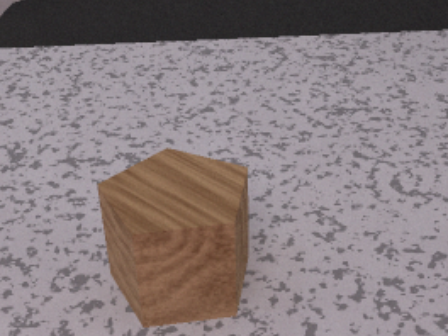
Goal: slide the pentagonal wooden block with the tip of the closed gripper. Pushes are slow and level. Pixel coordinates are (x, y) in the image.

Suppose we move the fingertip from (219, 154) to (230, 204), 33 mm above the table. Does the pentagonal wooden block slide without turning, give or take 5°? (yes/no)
no
